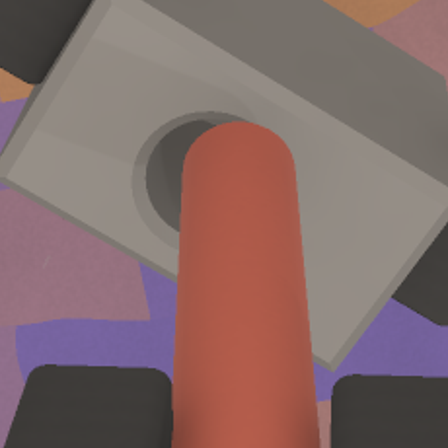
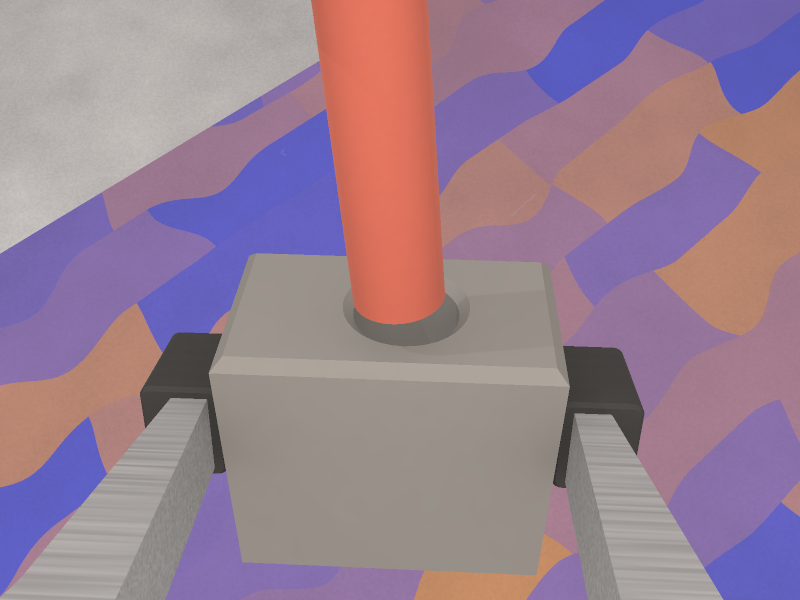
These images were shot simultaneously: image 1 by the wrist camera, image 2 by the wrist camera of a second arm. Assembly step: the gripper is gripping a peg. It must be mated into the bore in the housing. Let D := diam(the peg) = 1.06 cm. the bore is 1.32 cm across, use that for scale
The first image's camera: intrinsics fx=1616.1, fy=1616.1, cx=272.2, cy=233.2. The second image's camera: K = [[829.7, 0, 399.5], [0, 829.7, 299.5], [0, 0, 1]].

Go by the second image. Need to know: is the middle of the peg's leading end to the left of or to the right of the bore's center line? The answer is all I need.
Left

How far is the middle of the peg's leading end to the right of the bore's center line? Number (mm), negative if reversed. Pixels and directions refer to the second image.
-1

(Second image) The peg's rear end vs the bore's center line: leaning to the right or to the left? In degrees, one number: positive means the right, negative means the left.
-5

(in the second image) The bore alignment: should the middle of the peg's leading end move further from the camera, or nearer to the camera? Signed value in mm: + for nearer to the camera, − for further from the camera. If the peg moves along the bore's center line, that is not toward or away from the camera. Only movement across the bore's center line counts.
-5

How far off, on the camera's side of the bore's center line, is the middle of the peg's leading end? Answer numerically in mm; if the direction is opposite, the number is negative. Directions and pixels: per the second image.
5

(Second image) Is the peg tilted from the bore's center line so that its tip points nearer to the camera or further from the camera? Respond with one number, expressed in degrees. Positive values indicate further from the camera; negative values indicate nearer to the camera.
-1

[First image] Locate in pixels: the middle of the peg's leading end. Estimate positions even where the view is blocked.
x=239, y=173

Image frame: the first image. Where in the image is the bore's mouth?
x=211, y=186

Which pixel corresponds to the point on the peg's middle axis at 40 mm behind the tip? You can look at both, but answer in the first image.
x=244, y=418

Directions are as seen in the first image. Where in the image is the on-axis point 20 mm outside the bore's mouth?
x=194, y=278

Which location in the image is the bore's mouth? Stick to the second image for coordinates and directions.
x=406, y=305

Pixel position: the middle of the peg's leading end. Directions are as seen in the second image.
x=399, y=295

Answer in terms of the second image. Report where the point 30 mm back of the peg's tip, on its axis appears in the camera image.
x=373, y=37

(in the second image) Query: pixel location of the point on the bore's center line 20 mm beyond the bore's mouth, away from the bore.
x=408, y=158

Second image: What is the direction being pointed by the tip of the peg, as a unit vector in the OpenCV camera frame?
[0.08, 0.81, 0.59]

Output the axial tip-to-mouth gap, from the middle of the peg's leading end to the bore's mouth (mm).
5 mm

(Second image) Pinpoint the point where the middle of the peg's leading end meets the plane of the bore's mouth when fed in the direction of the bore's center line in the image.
x=398, y=328

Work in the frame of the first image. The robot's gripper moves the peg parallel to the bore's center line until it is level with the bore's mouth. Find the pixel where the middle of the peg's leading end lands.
x=241, y=153
